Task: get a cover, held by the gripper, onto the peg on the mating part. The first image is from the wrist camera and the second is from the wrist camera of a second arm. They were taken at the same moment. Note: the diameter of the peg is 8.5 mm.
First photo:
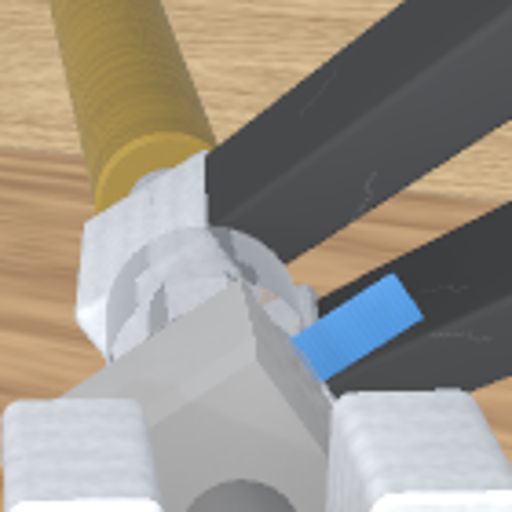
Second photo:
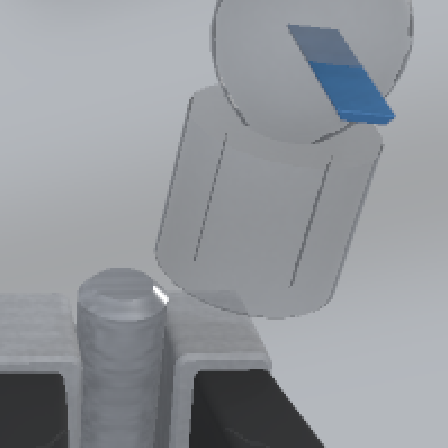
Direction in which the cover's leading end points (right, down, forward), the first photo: [0.07, -0.37, 0.93]
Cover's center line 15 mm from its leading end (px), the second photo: (286, 117)
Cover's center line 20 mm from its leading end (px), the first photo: (216, 401)
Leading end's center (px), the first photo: (201, 317)
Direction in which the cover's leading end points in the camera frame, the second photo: [-0.11, 0.83, 0.55]
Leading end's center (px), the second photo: (243, 268)
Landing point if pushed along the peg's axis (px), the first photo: (196, 300)
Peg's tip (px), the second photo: (123, 283)
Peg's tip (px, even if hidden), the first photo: (228, 405)
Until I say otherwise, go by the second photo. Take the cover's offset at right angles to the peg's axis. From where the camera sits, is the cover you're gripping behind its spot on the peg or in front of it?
In front
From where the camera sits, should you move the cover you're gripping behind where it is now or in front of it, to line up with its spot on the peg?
Behind
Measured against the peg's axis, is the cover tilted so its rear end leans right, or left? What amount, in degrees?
Right, 7 deg
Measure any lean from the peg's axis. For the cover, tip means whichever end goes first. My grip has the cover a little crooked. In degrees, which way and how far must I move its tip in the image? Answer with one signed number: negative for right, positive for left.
-7°
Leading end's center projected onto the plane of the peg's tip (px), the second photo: (239, 302)
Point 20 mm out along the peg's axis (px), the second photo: (137, 86)
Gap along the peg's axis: 4 mm
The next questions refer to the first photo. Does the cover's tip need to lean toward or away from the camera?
It needs to lean toward the camera.
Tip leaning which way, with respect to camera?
Away from the camera.
